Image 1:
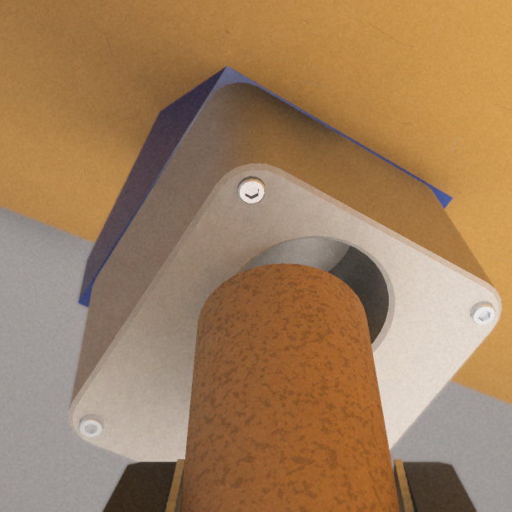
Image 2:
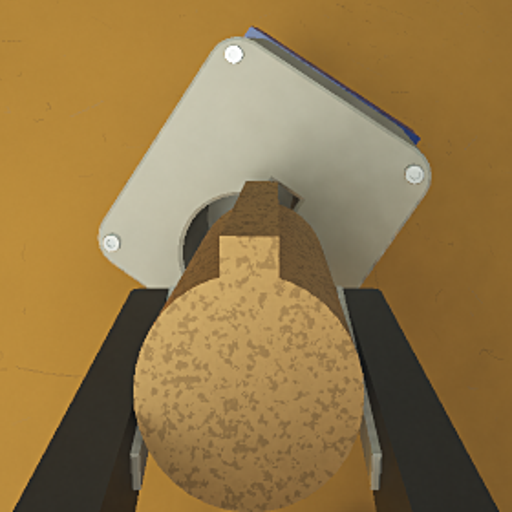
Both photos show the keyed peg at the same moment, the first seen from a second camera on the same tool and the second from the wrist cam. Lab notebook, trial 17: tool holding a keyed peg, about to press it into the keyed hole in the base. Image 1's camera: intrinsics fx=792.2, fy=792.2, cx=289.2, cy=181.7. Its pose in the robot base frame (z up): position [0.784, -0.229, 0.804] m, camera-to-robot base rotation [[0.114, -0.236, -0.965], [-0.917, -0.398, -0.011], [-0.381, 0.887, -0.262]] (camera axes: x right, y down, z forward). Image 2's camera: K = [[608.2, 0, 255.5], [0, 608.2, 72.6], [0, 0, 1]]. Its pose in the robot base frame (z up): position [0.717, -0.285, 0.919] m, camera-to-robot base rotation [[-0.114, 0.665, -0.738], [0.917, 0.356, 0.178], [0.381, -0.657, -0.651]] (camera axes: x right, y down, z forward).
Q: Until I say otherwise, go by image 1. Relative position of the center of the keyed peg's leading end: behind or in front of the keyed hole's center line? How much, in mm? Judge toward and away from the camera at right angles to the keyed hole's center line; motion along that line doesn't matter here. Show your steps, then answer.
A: Image 1: tip at (282, 330), keyed hole at (309, 313)
Image 2: tip at (261, 265), keyed hole at (241, 256)
Let g be the gap along the axis, d the offset away from image 1's camera, and s the offset to the right in image 1
s ≈ -5.5 mm
In image 1 it looks 1.9 mm out along the axis: 0.58 g + 0.81 d + 0.03 s = 1.9
In image 2 it looks 0.1 mm out along the axis: 0.36 g - 0.79 d + 0.5 s = 0.1
Solving: g = 5.3 mm, d = -1.2 mm
Answer: In front, 1.2 mm

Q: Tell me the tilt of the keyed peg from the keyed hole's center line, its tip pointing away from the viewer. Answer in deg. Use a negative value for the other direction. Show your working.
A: Tip at (282, 330)
30 mm back along its center line: (287, 466)
If it were straight, that would be at (304, 449)
The difference has a component of 14.8 px away from the viewer
At about 4.94 px/mm, that's 14.8 / 4.94 = 3.0 mm
Its back end leans asin(3.0 / 30) = 6° that way, so its tip points toward the viewer
Answer: -6

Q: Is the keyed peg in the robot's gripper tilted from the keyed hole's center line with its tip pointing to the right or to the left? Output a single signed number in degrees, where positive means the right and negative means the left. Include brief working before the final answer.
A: Tip at (282, 330)
30 mm back along its center line: (287, 466)
If it were straight, that would be at (304, 449)
The difference has a component of 20.5 px to the left
At about 6.62 px/mm, that's 20.5 / 6.62 = 3.1 mm
Its back end leans asin(3.1 / 30) = 6° that way, so its tip points to the right
Answer: 6

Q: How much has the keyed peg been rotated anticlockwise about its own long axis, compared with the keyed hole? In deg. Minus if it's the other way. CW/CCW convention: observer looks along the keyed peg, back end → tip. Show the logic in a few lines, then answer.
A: Across its tip, its midline runs from (198, 332) to (366, 329)
Matched to the keyed hole, that would run from (210, 296) to (350, 362)
So it's rolled about 33° anticlockwise
Answer: 33
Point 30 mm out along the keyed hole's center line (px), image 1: (335, 422)
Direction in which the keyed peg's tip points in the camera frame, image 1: [-0.03, -0.53, 0.85]
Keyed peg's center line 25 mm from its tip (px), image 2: (258, 295)
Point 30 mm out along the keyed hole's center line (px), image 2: (221, 306)
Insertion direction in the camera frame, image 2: [0.12, -0.05, 0.99]
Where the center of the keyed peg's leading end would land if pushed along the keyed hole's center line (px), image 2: (263, 257)
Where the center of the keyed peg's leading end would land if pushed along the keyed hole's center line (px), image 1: (279, 314)

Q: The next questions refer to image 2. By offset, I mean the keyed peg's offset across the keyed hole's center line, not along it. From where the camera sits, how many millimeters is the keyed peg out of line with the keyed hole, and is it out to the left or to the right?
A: 5.4 mm, to the right

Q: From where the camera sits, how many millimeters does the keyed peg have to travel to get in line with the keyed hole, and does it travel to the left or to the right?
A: 5.4 mm, to the left
